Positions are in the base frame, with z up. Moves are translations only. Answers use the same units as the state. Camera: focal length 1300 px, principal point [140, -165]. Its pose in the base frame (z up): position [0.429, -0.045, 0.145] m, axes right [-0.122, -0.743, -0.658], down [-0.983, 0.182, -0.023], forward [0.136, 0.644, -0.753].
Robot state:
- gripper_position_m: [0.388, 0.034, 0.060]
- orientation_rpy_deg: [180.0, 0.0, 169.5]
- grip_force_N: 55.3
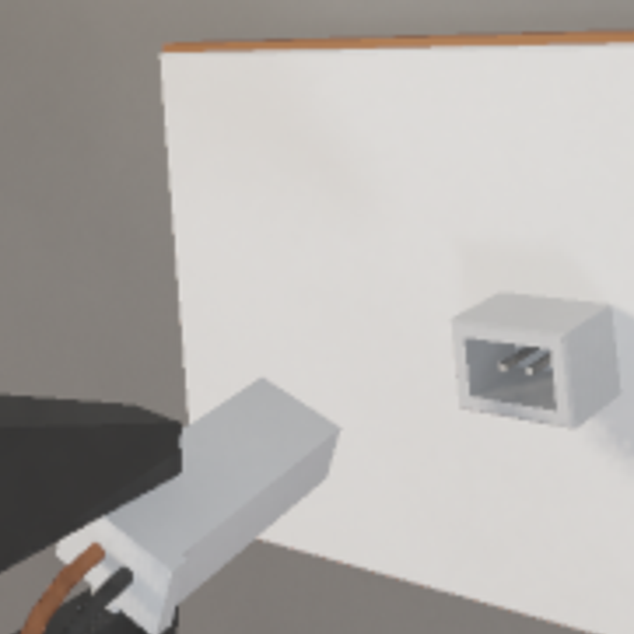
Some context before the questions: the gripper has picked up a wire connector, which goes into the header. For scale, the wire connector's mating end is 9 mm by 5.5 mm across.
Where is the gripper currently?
[0.388, 0.034, 0.060]
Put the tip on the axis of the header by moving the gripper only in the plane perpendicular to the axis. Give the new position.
[0.388, 0.022, 0.060]
